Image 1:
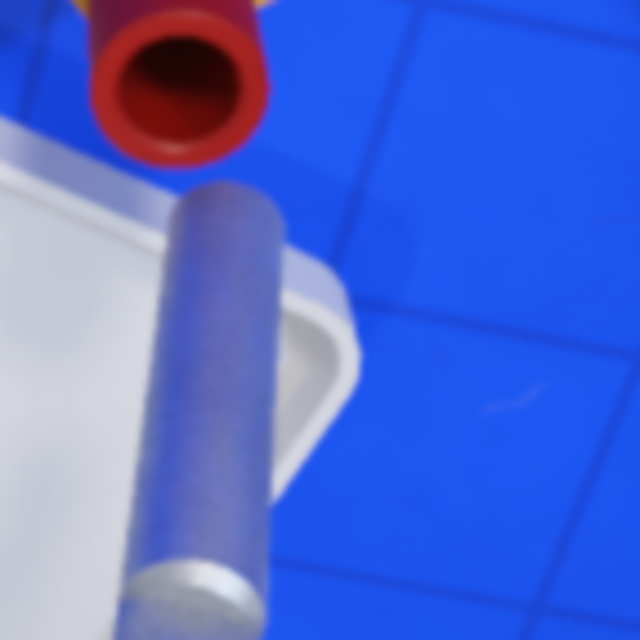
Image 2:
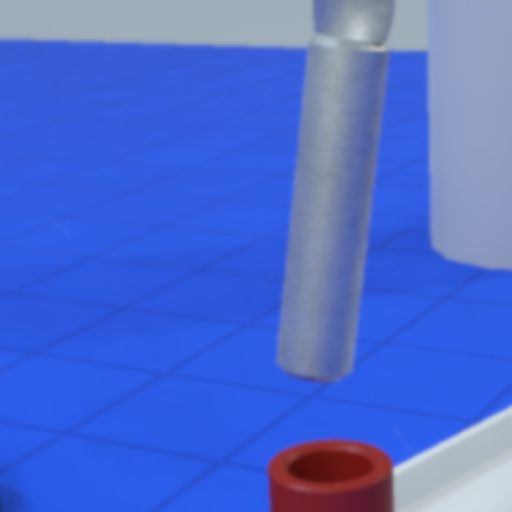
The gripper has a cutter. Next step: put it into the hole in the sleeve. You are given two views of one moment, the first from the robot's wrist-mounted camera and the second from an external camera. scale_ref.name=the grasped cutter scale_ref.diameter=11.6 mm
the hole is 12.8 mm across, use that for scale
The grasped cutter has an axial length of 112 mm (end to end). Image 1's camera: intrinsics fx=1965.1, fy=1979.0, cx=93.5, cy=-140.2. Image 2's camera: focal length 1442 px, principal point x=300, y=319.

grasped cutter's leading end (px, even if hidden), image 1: x=226, y=222
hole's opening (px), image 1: x=179, y=93
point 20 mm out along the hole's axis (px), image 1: x=191, y=201
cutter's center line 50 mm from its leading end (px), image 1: x=189, y=623
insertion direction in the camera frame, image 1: [-0.01, -0.39, 0.92]
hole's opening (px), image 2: x=330, y=463
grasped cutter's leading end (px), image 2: x=313, y=372
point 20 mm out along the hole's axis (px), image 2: x=325, y=336
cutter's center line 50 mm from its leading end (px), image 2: x=349, y=40
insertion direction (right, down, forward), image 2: [0.04, 0.95, 0.31]
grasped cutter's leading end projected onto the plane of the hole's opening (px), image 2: x=316, y=440
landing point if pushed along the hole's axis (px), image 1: x=218, y=161

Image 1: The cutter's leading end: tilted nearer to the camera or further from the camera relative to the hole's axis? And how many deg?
nearer, 3 deg

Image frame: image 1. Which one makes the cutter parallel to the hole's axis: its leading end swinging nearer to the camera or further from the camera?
further

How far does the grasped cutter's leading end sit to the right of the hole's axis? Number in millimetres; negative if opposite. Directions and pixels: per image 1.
+3.1

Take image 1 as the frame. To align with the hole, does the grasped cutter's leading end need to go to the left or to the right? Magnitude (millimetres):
left, 3.1 mm

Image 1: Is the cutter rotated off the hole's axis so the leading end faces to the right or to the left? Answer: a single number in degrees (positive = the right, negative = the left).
+8

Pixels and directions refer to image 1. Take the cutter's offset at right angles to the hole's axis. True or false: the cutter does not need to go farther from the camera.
True

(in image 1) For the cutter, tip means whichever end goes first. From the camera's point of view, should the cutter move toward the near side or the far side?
Toward the near side.

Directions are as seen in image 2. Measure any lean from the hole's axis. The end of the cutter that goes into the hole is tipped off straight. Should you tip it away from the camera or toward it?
away

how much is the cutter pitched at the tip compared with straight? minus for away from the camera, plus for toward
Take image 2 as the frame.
+2°
